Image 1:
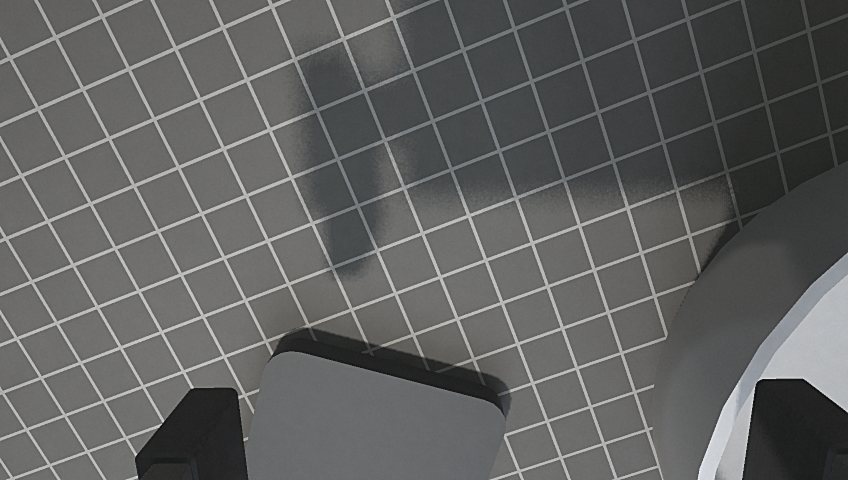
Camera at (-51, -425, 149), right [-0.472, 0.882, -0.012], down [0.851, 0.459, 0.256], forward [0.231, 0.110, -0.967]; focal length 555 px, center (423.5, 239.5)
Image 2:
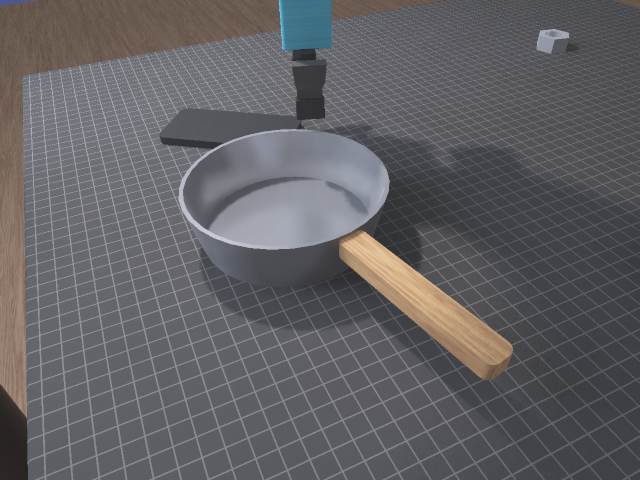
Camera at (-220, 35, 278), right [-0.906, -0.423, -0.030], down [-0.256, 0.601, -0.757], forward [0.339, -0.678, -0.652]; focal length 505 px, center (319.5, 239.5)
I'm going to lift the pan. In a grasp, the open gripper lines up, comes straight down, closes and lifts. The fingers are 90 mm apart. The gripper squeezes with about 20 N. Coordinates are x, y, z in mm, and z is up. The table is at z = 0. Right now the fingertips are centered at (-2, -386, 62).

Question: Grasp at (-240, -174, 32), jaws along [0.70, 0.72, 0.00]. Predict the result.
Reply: It swings in the fingers, since they grip too far from its center of mass.
